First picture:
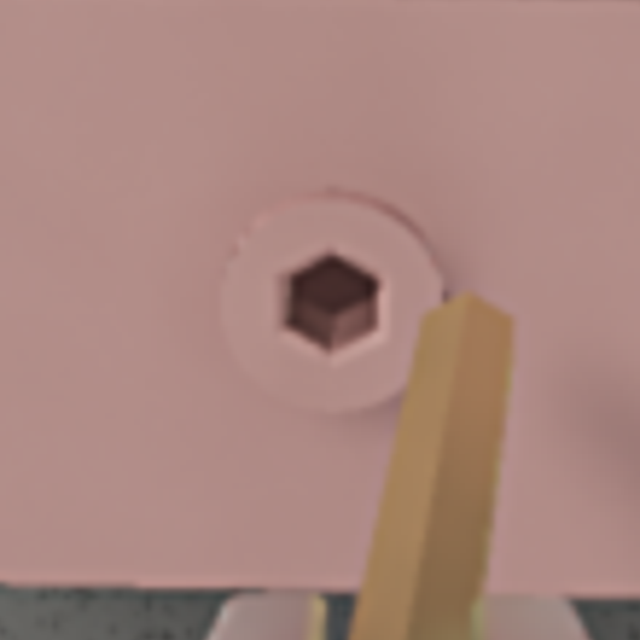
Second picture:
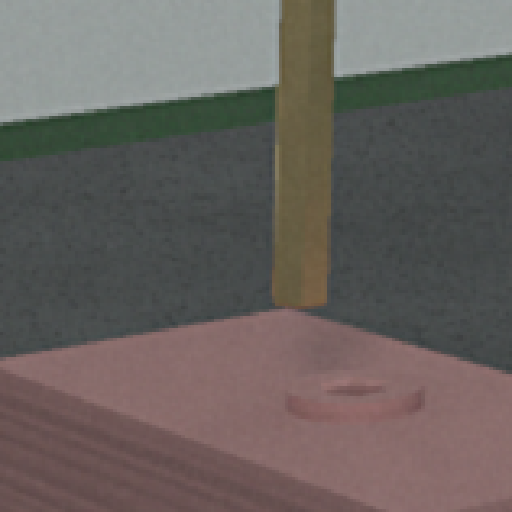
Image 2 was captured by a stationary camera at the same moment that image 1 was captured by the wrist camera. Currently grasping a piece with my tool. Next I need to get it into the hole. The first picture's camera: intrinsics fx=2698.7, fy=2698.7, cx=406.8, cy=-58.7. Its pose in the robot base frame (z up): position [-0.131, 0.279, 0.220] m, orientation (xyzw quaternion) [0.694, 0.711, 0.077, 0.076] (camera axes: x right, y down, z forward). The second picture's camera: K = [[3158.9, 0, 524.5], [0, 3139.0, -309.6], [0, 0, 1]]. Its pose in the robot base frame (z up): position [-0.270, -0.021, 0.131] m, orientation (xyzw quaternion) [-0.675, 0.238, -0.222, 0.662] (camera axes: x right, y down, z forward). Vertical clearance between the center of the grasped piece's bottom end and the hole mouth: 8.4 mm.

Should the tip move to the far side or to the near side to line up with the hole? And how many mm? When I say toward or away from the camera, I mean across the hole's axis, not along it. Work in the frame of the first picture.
far side, 1.0 mm
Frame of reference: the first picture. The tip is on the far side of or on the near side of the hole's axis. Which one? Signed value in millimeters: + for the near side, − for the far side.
+1.0
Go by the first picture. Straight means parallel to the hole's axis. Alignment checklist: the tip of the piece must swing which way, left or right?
left
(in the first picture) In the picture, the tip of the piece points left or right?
right
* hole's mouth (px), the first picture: (332, 307)
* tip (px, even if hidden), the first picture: (468, 338)
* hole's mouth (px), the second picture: (354, 386)
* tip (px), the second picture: (299, 301)
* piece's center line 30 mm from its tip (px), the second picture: (306, 49)
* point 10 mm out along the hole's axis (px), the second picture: (353, 300)
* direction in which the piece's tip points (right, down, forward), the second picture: [-0.03, 1.00, 0.09]
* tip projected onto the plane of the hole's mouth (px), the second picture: (300, 373)
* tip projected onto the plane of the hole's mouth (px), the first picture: (465, 295)
